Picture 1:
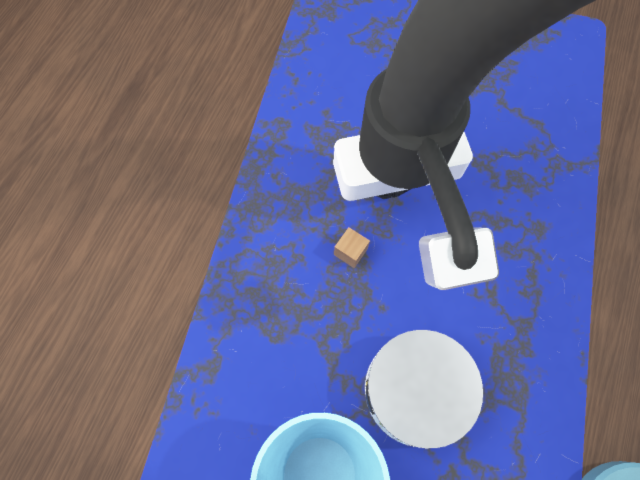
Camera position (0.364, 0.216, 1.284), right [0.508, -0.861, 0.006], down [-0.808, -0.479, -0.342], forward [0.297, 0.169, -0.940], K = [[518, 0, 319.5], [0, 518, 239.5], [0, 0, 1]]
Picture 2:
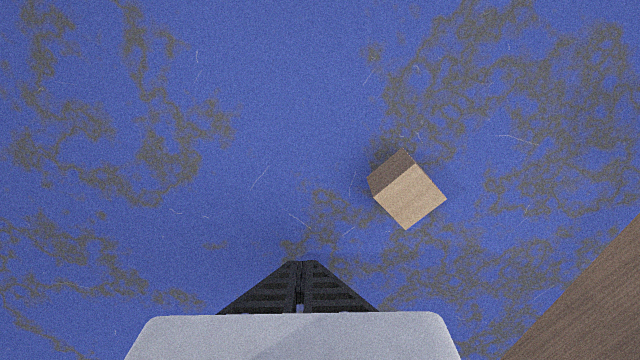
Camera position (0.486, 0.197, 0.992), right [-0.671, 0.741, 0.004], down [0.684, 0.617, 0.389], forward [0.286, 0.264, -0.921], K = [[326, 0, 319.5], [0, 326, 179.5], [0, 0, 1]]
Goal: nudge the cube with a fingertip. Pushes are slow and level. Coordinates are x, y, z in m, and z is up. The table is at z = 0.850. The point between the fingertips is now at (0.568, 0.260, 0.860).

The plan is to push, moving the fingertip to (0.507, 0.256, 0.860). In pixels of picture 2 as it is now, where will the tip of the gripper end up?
(386, 176)

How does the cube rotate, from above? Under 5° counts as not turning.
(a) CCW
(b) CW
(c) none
b
